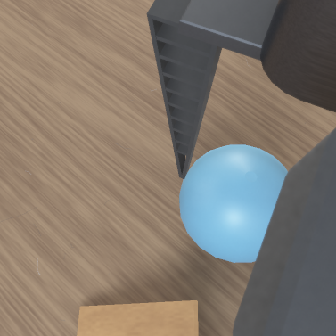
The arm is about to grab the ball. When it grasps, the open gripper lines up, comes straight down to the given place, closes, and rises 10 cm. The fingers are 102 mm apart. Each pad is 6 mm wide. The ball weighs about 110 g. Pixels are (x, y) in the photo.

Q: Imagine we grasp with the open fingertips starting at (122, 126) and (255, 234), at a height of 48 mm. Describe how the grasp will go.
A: A finger hits the ball on the way in.
